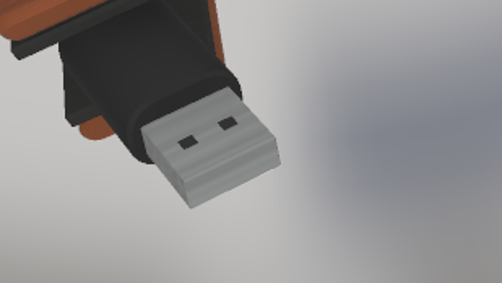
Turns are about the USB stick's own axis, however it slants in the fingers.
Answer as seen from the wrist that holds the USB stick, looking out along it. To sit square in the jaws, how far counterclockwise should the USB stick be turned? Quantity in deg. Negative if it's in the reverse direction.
-18
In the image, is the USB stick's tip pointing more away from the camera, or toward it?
Toward
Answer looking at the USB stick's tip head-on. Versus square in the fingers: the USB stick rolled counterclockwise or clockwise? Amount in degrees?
18° clockwise
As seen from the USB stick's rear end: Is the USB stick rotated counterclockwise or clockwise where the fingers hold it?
Counterclockwise
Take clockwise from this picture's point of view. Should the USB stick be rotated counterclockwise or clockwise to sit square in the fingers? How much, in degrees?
18° counterclockwise
